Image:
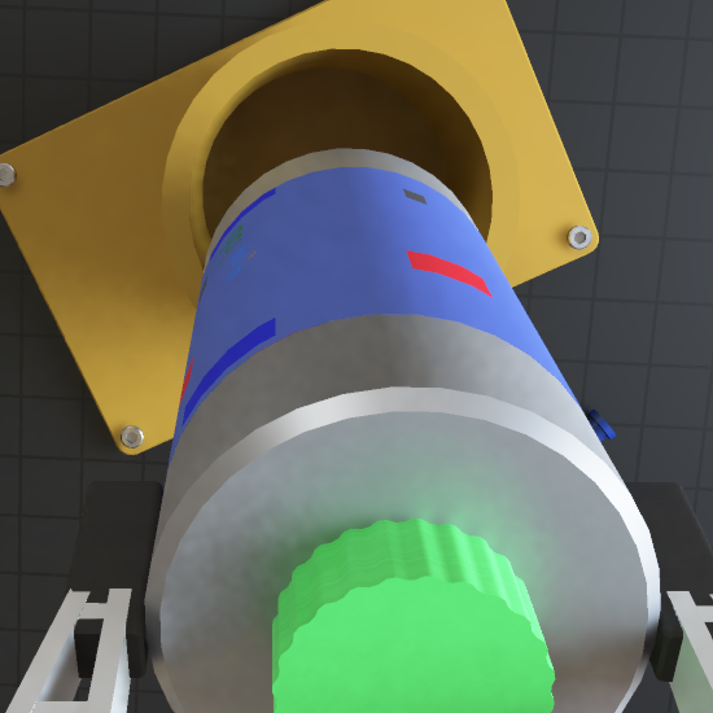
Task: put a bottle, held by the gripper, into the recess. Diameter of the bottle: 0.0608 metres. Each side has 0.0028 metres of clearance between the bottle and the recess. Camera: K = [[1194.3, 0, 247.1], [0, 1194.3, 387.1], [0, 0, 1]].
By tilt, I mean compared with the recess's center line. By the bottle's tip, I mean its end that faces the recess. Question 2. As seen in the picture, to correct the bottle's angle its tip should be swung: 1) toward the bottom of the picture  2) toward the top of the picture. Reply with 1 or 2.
1
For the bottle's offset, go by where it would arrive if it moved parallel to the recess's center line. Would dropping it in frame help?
No
